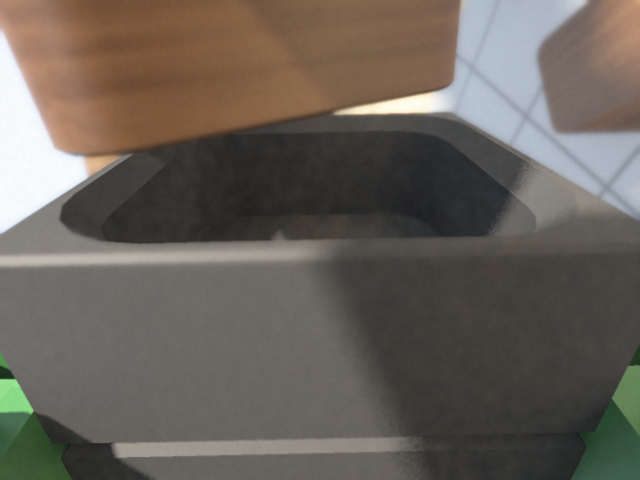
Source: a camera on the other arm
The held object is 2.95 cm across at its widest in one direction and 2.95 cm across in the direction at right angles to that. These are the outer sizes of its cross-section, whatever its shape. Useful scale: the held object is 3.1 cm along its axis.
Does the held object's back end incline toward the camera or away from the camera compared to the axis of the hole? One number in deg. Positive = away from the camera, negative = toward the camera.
-2
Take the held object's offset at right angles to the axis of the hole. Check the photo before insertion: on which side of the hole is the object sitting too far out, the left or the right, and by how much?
The left, 6.8 mm
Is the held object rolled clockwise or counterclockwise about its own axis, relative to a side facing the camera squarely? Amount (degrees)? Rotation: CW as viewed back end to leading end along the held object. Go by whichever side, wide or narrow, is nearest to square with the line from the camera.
counterclockwise, 15 degrees
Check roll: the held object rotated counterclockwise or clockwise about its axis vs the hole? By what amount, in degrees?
counterclockwise, 26 degrees
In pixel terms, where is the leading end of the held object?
[242, 91]
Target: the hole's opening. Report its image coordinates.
[317, 150]
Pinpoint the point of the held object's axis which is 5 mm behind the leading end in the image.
[232, 32]
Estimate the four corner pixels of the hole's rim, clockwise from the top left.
[50, 230], [197, 120], [435, 115], [586, 218]
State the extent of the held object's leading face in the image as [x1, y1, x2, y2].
[45, 62, 481, 174]
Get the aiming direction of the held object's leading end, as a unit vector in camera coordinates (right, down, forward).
[0.08, 0.86, 0.50]
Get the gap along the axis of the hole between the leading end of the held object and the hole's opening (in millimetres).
5.7 mm
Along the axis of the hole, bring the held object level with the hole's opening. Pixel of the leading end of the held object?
[249, 151]
